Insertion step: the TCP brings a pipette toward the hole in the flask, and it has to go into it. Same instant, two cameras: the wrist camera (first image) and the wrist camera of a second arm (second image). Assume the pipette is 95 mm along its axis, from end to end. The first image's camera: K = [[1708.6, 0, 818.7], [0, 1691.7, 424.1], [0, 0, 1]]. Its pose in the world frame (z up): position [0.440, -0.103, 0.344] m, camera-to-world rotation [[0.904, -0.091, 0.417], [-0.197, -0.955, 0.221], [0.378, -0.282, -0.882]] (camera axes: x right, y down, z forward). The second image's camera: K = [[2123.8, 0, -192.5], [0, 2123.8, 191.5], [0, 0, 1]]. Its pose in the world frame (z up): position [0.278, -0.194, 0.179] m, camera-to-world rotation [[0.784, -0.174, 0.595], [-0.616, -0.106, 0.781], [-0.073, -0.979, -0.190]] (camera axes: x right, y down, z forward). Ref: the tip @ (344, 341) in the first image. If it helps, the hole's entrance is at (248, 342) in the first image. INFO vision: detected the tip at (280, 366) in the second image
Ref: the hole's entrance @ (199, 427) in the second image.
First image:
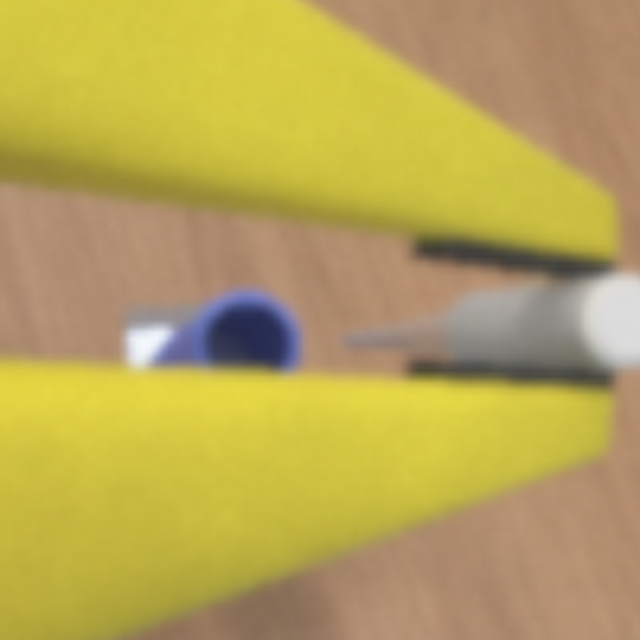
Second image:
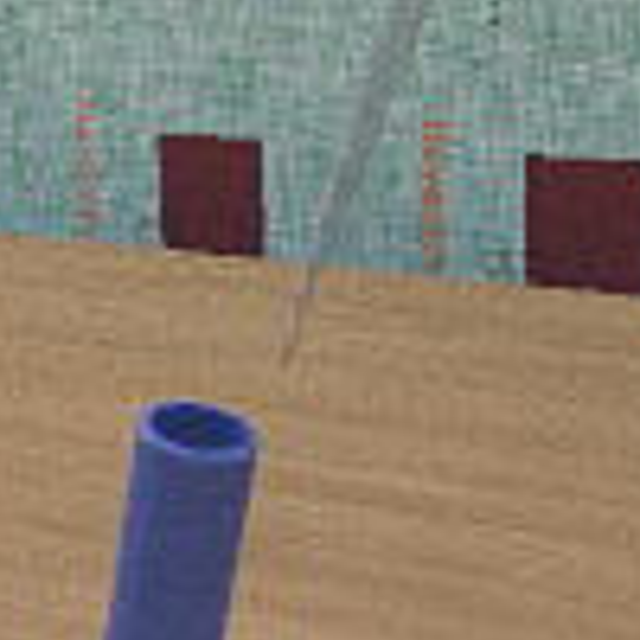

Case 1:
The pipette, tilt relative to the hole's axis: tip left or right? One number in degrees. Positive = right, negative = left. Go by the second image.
-8
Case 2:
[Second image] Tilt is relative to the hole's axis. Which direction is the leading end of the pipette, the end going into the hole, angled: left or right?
left
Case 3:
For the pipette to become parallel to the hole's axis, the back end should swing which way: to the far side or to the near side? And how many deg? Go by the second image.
Near side, 3°
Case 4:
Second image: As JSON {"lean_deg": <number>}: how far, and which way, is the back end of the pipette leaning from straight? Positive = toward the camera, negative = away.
{"lean_deg": -3}
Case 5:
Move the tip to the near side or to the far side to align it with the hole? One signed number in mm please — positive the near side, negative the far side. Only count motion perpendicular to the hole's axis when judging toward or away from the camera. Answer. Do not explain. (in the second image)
9.5
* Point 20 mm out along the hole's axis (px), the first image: (264, 330)
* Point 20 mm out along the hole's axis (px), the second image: (223, 282)
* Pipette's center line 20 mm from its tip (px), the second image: (329, 223)
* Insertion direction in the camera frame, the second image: [-0.08, 0.92, 0.37]
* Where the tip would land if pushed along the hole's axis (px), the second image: (273, 407)
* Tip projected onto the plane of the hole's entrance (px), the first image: (338, 344)
